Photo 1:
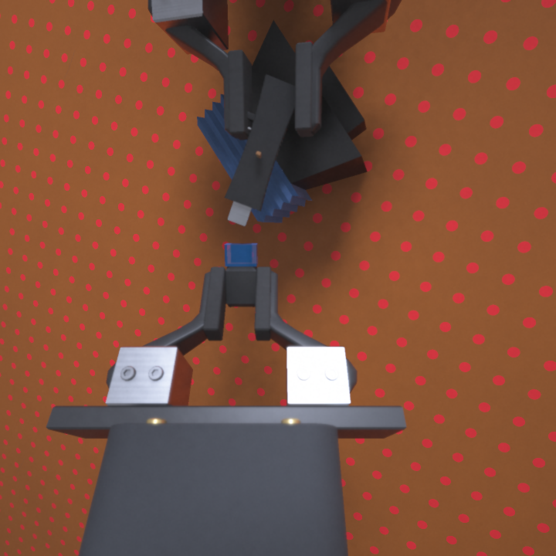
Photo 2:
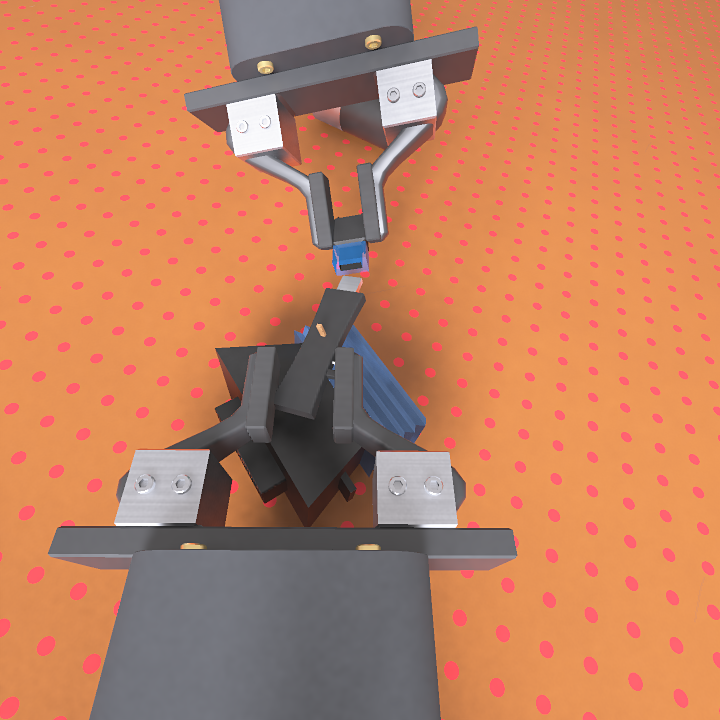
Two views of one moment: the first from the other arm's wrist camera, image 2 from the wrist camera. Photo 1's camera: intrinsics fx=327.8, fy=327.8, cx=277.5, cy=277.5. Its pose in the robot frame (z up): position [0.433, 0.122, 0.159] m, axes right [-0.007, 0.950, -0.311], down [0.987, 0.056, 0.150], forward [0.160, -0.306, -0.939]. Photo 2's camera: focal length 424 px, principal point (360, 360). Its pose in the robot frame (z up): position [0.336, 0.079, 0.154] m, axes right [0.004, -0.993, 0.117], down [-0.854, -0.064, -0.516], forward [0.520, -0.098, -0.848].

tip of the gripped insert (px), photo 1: (236, 223)
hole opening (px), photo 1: (241, 243)
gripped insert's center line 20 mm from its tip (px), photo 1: (255, 169)
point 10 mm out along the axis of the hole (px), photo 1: (240, 216)
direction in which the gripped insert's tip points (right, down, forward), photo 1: [-0.35, 0.92, 0.16]
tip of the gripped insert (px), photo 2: (353, 278)
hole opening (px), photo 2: (350, 266)
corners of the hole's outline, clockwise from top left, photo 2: (338, 265), (360, 262), (362, 268), (340, 271)
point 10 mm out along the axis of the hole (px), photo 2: (350, 288)
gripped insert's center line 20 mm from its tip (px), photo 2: (330, 326)
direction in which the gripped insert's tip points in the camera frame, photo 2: [0.34, -0.83, 0.44]
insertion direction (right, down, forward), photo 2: [0.00, -0.84, 0.54]
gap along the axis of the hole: 8 mm
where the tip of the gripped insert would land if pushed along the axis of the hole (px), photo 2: (353, 261)
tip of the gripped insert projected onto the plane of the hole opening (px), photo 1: (237, 244)
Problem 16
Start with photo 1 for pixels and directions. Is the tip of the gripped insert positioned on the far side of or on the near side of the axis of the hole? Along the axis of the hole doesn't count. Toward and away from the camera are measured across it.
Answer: near side
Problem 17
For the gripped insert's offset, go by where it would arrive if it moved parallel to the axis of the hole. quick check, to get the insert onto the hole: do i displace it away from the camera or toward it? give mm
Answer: away from the camera, 2 mm
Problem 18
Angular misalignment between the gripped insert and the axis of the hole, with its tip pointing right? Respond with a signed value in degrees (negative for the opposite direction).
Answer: -20
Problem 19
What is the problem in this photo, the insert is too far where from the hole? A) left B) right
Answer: A
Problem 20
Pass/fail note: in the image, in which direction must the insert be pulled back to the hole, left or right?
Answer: Right
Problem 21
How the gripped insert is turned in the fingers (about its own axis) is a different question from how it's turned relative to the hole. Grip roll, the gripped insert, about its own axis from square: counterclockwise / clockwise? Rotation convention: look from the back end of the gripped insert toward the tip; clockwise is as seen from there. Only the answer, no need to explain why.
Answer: counterclockwise
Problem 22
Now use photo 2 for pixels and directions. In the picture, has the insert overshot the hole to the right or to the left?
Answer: It has overshot to the right.
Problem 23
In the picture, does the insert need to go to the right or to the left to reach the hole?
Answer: It needs to go to the left.
